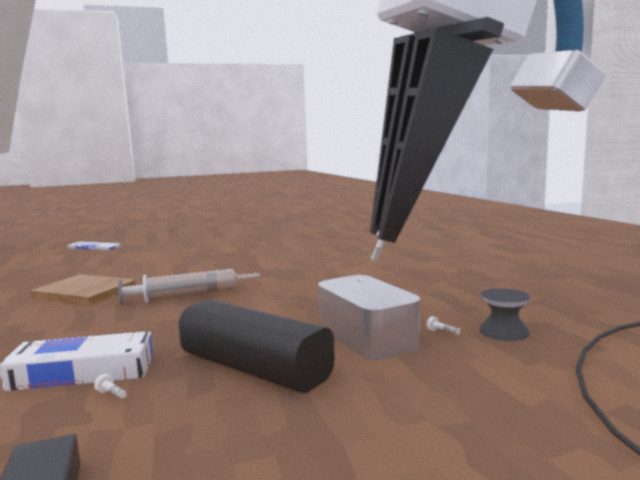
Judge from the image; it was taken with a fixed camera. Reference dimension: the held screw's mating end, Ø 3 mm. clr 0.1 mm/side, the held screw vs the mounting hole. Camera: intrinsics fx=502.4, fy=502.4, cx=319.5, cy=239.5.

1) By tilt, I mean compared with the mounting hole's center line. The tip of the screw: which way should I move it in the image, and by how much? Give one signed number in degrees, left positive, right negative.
-22°

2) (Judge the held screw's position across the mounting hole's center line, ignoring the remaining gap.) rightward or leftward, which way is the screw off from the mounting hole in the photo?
rightward

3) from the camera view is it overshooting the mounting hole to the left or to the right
to the right

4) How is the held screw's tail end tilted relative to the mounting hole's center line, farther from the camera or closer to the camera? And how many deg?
Can't tell exactly from this view: probably between 49° closer and 8° closer. A closer look or another angle would help.

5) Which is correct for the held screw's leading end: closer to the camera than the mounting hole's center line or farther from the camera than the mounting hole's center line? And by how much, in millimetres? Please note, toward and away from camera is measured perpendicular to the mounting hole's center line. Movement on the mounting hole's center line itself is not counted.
farther, 2.8 mm
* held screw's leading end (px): (373, 258)
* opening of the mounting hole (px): (360, 280)
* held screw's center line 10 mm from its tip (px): (380, 243)
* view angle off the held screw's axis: 64°
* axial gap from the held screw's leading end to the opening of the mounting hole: 11.1 mm
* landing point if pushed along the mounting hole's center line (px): (373, 278)
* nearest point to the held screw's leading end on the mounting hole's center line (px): (359, 260)
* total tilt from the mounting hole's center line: 26°
